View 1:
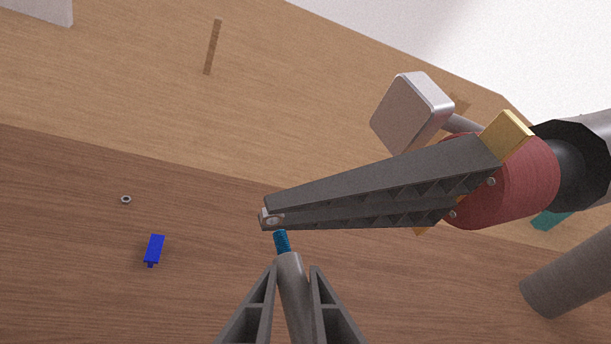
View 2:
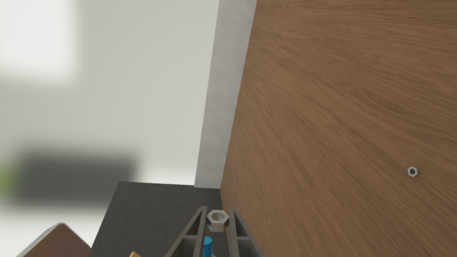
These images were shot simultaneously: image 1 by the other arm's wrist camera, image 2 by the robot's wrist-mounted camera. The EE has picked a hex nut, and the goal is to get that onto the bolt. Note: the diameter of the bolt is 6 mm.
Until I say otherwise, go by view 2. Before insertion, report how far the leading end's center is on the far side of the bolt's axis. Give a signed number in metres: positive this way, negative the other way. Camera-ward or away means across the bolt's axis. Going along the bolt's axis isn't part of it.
-0.0005
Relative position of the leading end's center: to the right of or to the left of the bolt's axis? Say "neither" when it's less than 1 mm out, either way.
Right
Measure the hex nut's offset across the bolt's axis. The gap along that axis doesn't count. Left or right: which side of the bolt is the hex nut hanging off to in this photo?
right
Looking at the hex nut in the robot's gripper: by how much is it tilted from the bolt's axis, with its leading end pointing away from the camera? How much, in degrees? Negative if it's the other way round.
5
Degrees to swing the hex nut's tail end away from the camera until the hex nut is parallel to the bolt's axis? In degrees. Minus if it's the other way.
5
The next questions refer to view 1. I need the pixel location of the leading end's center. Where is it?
(272, 221)
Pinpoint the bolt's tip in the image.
(279, 232)
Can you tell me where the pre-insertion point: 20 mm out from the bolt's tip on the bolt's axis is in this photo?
(268, 193)
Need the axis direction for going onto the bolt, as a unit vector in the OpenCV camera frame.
[0.28, 0.78, -0.56]
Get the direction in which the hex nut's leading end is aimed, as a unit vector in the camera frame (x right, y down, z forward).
[0.20, 0.78, -0.60]
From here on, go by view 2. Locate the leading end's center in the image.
(217, 225)
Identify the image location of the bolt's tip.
(206, 240)
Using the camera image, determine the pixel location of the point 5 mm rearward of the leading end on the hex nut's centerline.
(217, 216)
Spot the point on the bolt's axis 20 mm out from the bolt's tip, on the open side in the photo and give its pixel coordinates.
(207, 203)
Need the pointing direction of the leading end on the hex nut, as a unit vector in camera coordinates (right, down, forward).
[-0.05, 0.95, 0.30]
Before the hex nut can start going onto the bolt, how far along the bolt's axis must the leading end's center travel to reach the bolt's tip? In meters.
0.0086 m
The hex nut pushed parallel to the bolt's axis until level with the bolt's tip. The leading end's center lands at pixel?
(216, 240)
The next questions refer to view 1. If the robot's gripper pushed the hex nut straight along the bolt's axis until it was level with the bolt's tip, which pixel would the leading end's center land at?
(277, 238)
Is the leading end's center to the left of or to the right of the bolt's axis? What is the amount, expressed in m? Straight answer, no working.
Left, 0.0013 m
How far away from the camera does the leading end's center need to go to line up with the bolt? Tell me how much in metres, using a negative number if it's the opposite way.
-0.0049
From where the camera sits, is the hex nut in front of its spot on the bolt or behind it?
behind
